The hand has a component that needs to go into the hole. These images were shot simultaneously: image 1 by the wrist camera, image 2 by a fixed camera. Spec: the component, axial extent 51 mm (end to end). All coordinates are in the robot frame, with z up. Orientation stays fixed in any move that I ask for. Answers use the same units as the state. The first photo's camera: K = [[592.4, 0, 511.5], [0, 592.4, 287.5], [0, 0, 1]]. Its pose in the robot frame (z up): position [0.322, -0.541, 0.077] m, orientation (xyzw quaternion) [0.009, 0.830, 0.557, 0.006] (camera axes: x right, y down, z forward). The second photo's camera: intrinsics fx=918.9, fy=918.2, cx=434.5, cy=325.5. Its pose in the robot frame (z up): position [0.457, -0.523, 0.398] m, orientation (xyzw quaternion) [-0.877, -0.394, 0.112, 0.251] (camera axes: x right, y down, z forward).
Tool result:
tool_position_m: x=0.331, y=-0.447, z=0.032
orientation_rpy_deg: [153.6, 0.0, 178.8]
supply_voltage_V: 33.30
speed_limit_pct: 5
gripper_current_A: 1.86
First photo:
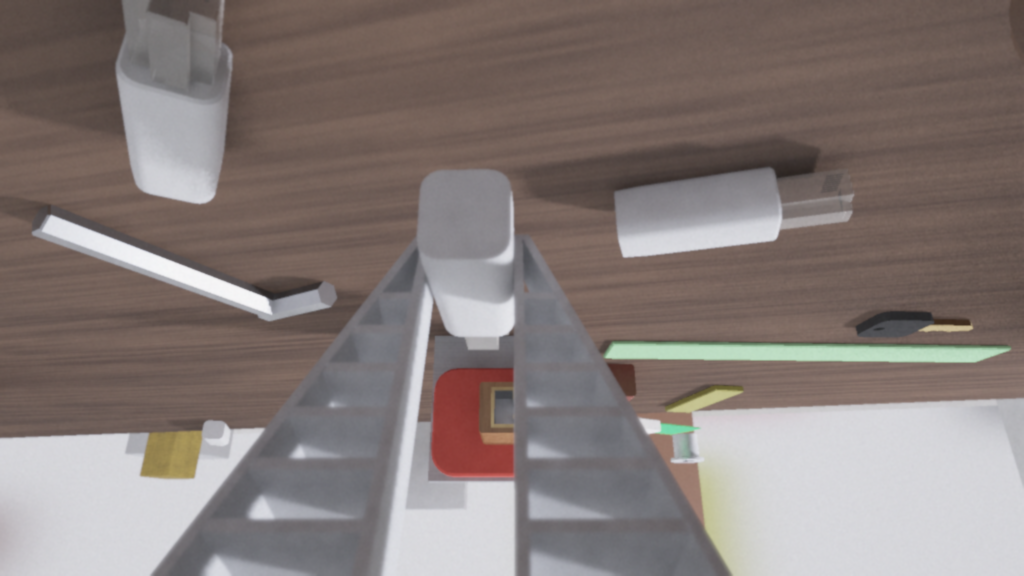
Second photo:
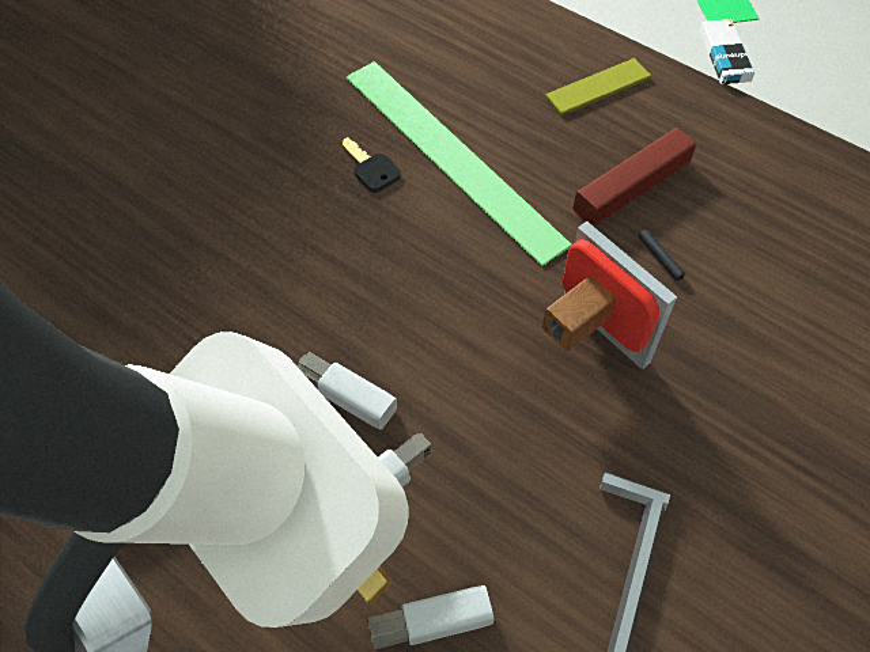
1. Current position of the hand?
x=0.331, y=-0.447, z=0.032
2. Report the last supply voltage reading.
33.30 V
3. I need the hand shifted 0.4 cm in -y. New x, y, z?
x=0.331, y=-0.451, z=0.032
